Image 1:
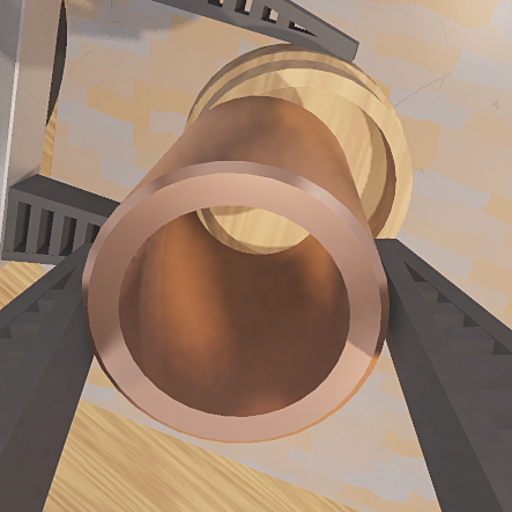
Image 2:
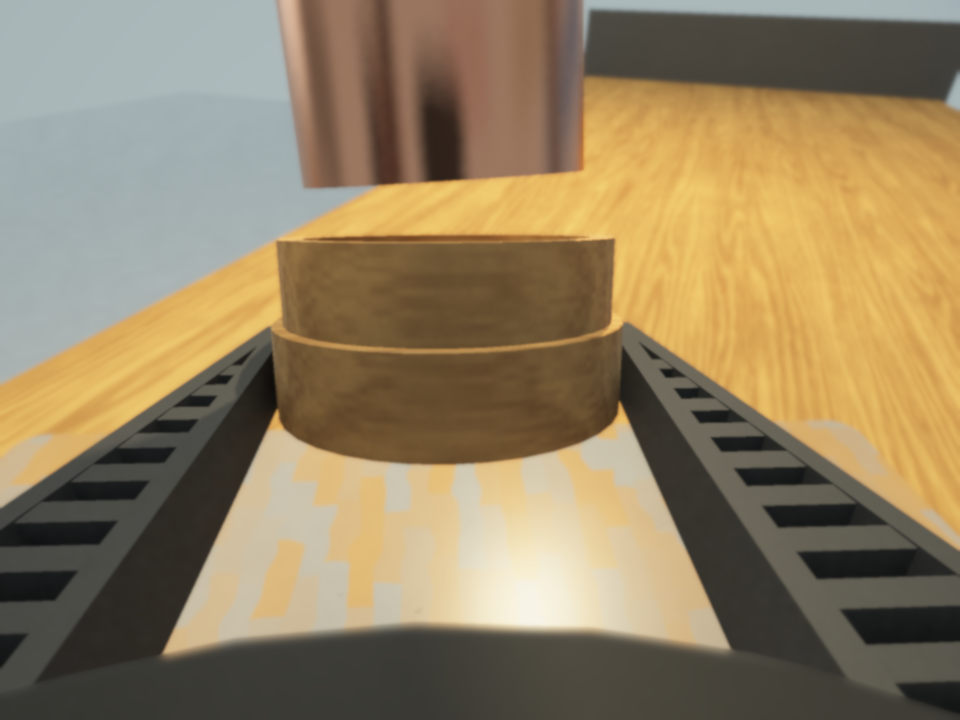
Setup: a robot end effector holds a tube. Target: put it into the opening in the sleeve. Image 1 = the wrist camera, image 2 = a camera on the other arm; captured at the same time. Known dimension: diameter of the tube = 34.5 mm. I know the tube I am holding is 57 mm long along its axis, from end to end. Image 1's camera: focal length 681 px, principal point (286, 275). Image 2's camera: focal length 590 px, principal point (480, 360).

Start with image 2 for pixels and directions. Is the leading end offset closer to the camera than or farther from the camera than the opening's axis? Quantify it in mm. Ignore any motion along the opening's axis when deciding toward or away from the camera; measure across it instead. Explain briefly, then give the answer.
Image 2: leading end at (444, 178), opening at (448, 237)
Image 1: leading end at (259, 190), opening at (297, 188)
Let g be the gap along the axis, d the offset away from image 2's camera, and s the offset to the right in image 2
s ≈ -0.3 mm
In image 2 it looks 7.2 mm out along the axis: 1.0 g + 0.02 d = 7.2
In image 1 it looks -7.0 mm across the axis (right is positive): 0.9 d - 0.45 s = -7.0
Solving: g = 7.4 mm, d = -7.9 mm
=> 7.9 mm closer

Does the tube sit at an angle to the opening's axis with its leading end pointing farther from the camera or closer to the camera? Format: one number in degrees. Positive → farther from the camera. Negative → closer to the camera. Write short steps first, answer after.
If it were straight, the tube would be seen about 94° from end-on
It's seen about 89° from end-on
Its back end leans 94 - 89 = 5° closer to the camera, so its leading end points farther from the camera
=> 5

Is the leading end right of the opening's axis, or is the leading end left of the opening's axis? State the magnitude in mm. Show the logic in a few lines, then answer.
Leading end at (444, 178), opening at (448, 237)
Gap along the axis ≈ 7.4 mm
Pushed straight in, it lands at (445, 238)
Its miss has a component of 2.3 px left
Scale that way ≈ 7.43 px/mm
Offset = 2.3 / 7.43 = 0.3 mm
=> 0.3 mm left

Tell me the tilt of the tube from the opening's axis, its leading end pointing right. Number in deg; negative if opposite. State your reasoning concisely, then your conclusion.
Leading end at (444, 178)
10 mm back along its center line: (438, 91)
If it were straight, that would be at (443, 92)
The difference has a component of 4.9 px left
At about 8.3 px/mm, that's 4.9 / 8.3 = 0.6 mm
Its back end leans asin(0.6 / 10) = 3° that way, so its leading end points right
=> 3

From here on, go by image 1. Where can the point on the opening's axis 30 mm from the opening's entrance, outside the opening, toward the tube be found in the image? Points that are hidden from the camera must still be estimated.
(310, 248)

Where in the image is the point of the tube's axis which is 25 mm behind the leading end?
(251, 230)

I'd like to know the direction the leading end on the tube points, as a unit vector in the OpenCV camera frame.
[0.01, -0.37, 0.93]

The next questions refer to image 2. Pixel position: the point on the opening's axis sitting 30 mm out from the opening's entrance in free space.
(444, 1)

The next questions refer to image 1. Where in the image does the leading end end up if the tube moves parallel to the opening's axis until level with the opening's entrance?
(258, 177)
